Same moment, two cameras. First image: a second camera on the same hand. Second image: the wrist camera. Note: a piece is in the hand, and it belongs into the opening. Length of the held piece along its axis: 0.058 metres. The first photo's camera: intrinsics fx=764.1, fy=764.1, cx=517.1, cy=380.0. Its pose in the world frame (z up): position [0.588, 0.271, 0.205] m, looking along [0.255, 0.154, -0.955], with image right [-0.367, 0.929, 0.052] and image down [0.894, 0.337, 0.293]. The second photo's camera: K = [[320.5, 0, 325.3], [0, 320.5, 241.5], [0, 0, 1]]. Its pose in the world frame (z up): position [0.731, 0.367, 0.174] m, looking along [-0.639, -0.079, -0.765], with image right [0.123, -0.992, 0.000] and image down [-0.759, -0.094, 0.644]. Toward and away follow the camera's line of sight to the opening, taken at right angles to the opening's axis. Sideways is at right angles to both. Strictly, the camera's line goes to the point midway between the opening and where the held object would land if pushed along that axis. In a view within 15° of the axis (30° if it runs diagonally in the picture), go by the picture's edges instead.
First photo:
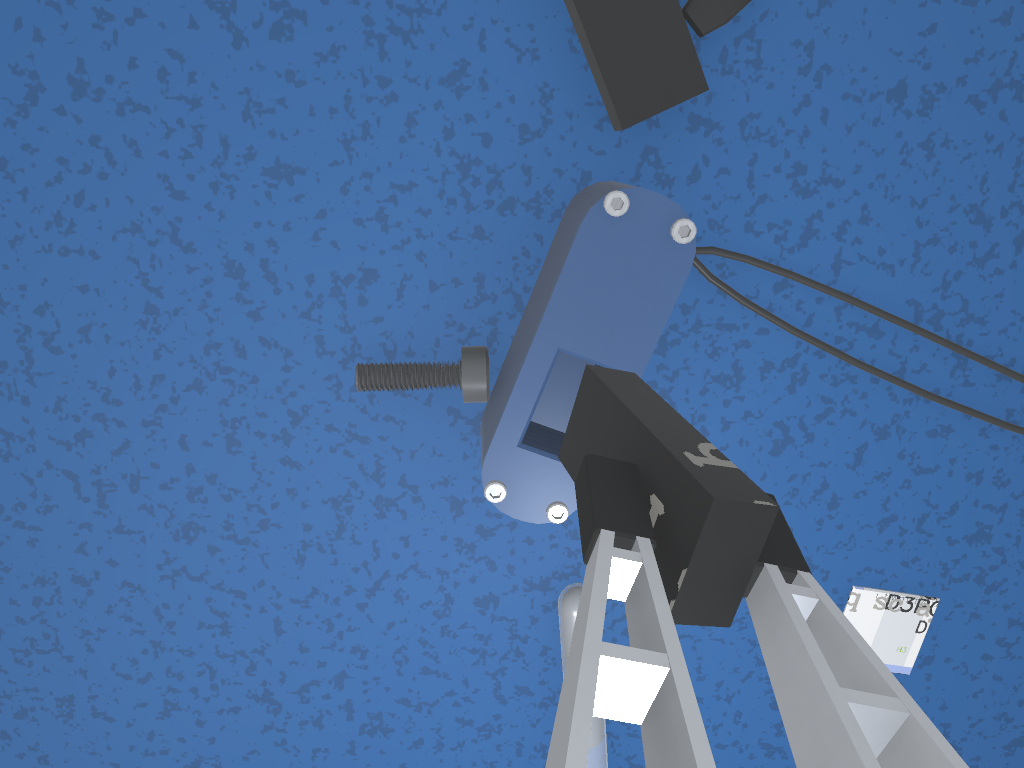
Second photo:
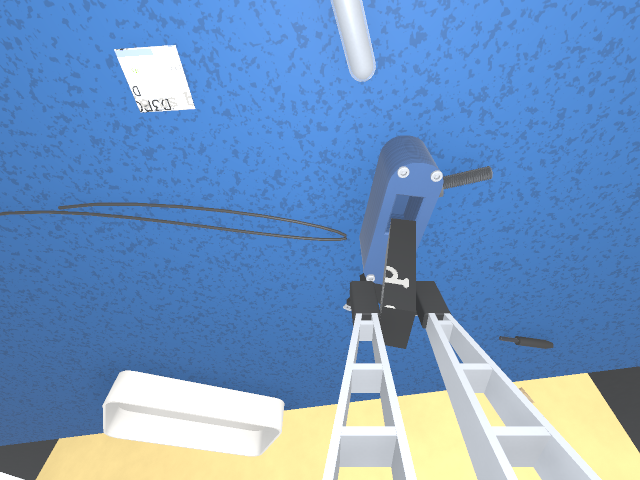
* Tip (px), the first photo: (595, 415)
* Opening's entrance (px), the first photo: (567, 408)
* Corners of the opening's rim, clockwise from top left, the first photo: (560, 351), (615, 372), (574, 463), (521, 444)
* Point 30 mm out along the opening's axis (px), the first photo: (584, 457)
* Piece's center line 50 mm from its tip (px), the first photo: (699, 539)
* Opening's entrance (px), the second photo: (404, 216)
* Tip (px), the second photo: (400, 237)
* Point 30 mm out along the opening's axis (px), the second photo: (416, 254)
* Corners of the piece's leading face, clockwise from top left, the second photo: (391, 218), (415, 221), (408, 256), (385, 252)
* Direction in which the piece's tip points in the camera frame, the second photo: [0.21, -0.61, 0.77]
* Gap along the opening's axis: 13.0 mm
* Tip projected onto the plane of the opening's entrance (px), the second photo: (395, 222)
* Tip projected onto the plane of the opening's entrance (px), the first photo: (587, 397)
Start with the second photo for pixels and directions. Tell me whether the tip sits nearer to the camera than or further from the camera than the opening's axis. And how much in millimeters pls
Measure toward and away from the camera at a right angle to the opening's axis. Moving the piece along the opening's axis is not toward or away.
Further, 2.3 mm
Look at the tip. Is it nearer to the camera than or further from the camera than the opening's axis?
Further
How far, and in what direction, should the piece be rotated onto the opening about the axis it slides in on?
7 degrees clockwise
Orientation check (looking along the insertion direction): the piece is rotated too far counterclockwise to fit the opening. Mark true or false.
True
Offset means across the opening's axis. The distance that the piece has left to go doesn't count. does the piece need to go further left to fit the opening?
no
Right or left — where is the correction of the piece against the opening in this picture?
Right
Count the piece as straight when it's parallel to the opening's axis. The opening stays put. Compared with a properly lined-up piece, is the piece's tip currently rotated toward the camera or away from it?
The tip is rotated 6° away from the camera.
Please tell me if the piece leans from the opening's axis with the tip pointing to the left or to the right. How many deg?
Right, 11°
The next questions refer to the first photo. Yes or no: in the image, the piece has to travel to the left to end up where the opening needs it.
Yes
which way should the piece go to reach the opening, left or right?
left
